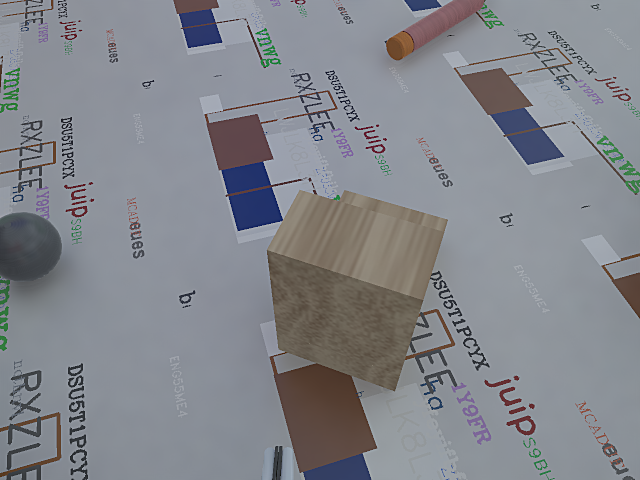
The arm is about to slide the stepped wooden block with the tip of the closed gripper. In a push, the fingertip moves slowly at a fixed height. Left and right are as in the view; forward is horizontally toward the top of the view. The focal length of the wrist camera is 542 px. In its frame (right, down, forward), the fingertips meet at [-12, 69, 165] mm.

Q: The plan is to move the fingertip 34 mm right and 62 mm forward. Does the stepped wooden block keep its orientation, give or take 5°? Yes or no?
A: No

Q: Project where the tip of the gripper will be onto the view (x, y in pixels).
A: [378, 294]

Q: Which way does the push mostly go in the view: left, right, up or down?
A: up

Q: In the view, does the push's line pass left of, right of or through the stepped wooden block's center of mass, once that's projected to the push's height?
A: Right of it
